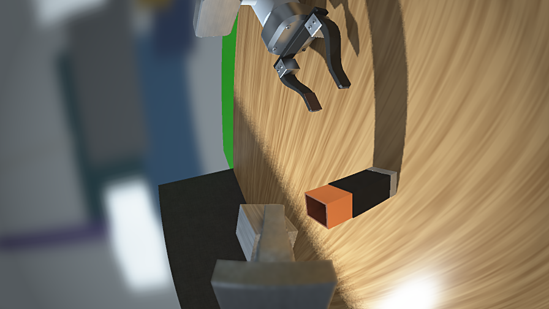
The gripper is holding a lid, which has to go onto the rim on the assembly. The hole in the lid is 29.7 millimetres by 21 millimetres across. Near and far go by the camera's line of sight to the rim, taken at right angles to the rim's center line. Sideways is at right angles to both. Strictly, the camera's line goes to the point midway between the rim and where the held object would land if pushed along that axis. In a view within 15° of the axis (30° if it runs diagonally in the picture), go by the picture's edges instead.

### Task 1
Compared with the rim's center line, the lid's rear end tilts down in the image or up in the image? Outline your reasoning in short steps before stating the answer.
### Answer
Leading end at x=282, y=231
20 mm back along its center line: x=254, y=233
If it were straight, that would be at x=254, y=241
The difference has a component of 7.4 px up in the image
At about 1.56 px/mm, that's 7.4 / 1.56 = 4.7 mm
Its rear end leans asin(4.7 / 20) = 14° that way, so its leading end points down in the image
Answer: up
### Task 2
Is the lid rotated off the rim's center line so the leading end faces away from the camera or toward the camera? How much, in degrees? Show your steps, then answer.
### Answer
If it were straight, the lid would be seen about 72° from end-on
It's seen about 63° from end-on
Its rear end leans 72 - 63 = 9° toward the camera, so its leading end points away from the camera
Answer: away, 9 deg
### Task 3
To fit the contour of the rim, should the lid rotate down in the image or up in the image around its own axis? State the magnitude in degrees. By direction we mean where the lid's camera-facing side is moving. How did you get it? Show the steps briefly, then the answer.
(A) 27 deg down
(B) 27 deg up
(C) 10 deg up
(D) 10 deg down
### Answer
Across its leading end, its midline runs from x=278, y=244 to x=286, y=216
Matched to the rim, that would run from x=280, y=246 to x=285, y=214
So it's rolled about 10° down in the image
Answer: C
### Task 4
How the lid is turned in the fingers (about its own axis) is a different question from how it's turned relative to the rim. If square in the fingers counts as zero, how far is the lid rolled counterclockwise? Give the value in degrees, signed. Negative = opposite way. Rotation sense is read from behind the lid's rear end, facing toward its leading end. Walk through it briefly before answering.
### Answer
Across its leading end, its midline runs from x=278, y=244 to x=286, y=216
Square in the fingers, that would run from x=278, y=244 to x=286, y=216
So it's rolled about 0°
Answer: 0
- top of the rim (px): x=315, y=210
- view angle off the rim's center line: 61 deg
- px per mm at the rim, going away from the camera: 0.7
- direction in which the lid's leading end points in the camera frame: [0.90, 0.09, 0.42]
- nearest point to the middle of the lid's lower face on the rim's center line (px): x=278, y=224
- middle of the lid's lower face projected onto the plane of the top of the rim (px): x=319, y=216
